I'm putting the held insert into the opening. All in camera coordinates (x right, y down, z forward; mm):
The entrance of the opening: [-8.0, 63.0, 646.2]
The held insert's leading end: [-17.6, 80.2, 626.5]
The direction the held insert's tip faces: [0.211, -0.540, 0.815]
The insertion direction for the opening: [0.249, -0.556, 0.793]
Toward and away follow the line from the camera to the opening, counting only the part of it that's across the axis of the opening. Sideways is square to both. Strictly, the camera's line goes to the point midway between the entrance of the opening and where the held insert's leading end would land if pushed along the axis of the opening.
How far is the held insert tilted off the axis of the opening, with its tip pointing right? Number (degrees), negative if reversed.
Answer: -1.7
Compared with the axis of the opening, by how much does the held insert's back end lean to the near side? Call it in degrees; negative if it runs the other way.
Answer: +2.0
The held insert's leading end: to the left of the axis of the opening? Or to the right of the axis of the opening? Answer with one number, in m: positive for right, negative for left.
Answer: -0.0019
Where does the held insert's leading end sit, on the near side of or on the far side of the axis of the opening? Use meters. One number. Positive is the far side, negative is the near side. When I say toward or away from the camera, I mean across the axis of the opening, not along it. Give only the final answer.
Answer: +0.0035
